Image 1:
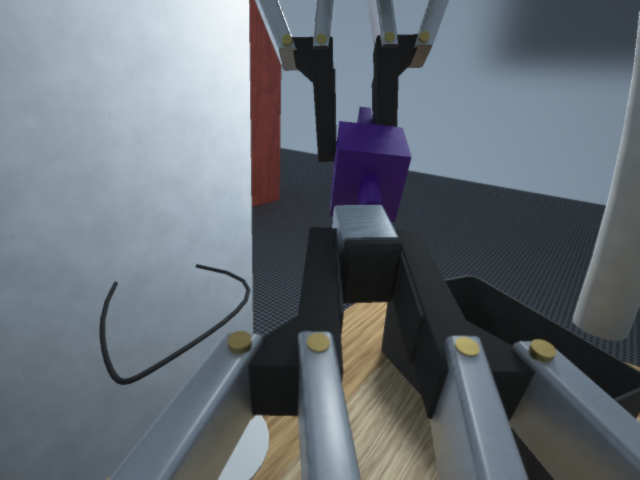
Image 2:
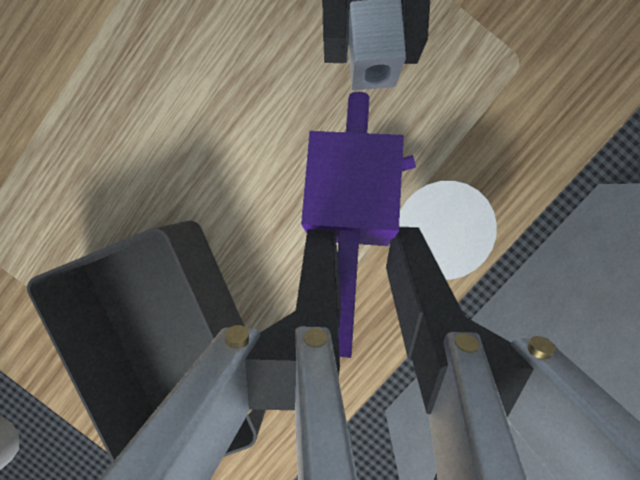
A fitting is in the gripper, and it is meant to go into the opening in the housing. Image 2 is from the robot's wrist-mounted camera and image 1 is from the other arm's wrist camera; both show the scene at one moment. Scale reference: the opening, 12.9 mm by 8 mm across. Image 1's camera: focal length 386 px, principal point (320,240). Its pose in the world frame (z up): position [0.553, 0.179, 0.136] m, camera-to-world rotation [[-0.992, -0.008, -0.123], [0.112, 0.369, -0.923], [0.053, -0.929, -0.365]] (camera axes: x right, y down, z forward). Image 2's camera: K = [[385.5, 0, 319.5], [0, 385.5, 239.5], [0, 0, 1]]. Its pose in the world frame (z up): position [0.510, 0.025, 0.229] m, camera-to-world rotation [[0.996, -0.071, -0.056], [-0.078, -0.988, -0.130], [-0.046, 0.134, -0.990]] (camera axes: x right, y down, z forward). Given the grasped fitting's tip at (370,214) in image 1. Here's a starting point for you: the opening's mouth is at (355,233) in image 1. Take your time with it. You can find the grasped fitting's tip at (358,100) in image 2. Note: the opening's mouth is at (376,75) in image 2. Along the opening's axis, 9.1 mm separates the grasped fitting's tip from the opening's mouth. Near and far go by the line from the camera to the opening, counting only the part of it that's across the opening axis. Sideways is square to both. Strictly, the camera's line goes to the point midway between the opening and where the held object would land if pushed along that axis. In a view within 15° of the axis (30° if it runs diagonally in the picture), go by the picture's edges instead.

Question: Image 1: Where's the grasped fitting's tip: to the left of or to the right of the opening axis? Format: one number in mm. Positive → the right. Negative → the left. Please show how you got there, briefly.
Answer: Tip at (370,214), opening at (355,233)
Gap along the axis ≈ 9.1 mm
Pushed straight in, it lands at (376,227)
Its miss has a component of 21.4 px to the right
Scale that way ≈ 3.03 px/mm
Offset = 21.4 / 3.03 = 7.1 mm
Answer: 7.1

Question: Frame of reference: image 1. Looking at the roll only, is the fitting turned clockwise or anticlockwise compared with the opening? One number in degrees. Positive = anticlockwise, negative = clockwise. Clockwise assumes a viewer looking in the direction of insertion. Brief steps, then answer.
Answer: Across its tip, its midline runs from (361,213) to (380,215)
Matched to the opening, that would run from (361,214) to (380,215)
So it's rolled about 2° anticlockwise
Answer: 2

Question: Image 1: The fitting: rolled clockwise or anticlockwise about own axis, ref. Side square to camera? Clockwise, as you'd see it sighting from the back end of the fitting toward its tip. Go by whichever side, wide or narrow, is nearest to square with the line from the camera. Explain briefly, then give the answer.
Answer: Across its tip, its midline runs from (361,213) to (380,215)
Square to the camera, that would run from (361,215) to (380,213)
So it's rolled about 14° anticlockwise
Answer: Anticlockwise

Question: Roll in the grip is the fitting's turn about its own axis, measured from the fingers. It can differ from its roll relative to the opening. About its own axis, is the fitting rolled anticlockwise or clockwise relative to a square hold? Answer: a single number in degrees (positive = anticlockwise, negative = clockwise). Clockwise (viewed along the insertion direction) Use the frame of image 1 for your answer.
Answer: 6

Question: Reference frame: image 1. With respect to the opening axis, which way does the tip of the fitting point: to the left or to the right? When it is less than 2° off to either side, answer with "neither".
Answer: Left

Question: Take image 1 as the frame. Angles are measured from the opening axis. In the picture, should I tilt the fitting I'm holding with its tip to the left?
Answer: No

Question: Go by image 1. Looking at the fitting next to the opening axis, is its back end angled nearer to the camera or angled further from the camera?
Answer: Nearer

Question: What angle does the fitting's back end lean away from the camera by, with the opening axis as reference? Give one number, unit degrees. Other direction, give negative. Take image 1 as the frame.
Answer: -2
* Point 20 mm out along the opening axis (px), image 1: (346,205)
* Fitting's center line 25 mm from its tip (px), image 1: (367,179)
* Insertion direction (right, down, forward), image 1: [0.10, 0.54, -0.84]
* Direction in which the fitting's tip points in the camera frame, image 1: [-0.05, 0.62, -0.78]
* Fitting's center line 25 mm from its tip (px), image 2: (353,172)
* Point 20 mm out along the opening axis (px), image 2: (381,133)
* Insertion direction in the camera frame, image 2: [-0.07, -1.00, 0.06]
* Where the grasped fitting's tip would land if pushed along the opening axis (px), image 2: (356,73)

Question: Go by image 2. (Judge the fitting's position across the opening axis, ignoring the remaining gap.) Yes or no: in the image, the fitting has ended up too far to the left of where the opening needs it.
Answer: Yes
